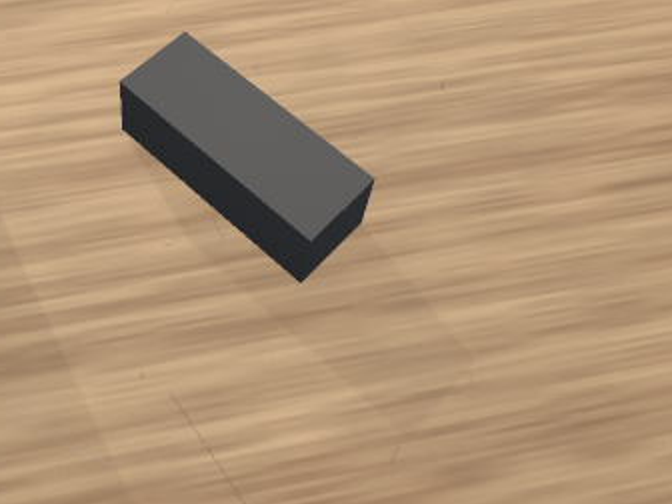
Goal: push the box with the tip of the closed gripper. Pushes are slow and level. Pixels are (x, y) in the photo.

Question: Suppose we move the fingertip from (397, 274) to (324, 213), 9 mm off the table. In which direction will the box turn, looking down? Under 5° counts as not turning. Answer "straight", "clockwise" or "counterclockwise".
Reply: straight
